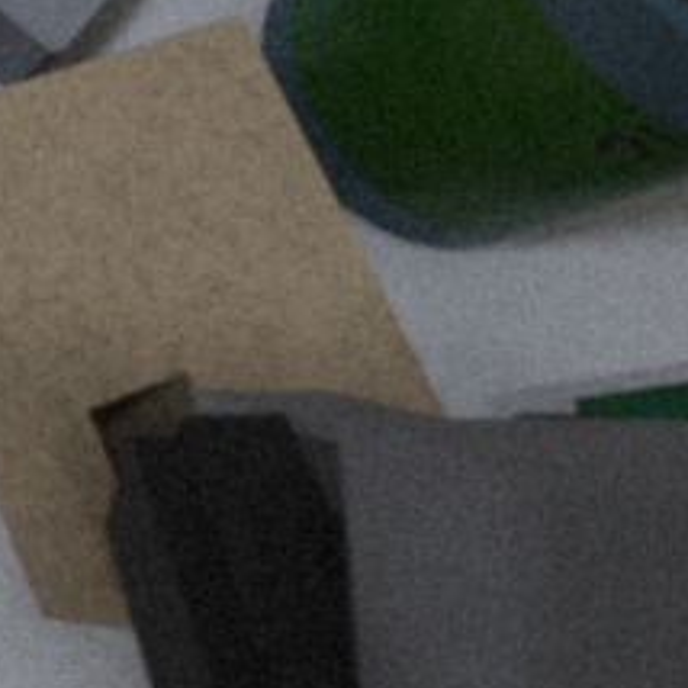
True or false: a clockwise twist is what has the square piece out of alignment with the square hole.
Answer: True

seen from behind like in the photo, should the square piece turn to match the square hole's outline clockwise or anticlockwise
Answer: anticlockwise

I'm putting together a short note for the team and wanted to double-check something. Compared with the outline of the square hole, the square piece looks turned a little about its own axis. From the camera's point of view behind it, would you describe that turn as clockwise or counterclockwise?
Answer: Clockwise

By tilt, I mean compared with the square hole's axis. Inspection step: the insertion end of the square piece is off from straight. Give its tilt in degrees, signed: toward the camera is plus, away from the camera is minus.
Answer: -19°

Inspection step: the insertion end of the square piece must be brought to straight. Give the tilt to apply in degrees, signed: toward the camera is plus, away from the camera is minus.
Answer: 19°

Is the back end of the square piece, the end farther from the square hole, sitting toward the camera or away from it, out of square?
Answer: Toward the camera

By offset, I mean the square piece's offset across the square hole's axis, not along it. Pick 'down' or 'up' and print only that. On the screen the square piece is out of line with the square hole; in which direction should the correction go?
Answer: up

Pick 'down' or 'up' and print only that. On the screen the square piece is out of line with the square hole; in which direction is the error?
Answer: down

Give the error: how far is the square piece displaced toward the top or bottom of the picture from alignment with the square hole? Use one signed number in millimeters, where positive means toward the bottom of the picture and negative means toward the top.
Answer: +3 mm

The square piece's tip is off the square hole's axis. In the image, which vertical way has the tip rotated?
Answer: Up

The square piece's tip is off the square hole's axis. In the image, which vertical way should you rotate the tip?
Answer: Down

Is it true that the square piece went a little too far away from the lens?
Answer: No

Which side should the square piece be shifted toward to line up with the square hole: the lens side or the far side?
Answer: the far side

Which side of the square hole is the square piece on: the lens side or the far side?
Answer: the lens side
